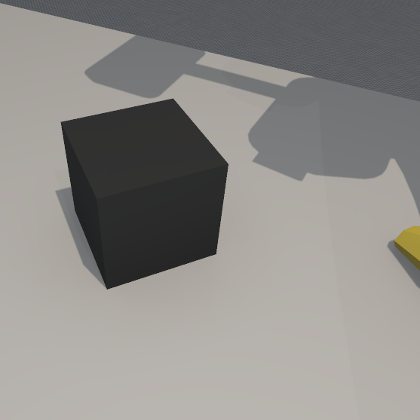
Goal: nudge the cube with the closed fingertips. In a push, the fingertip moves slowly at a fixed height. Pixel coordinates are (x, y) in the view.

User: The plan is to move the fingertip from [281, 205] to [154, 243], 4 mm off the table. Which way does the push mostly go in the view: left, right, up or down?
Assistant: left

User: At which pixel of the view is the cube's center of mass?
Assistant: [141, 190]

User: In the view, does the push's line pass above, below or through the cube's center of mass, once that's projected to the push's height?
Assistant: Below it

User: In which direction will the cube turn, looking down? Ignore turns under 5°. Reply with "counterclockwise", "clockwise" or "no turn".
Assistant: clockwise
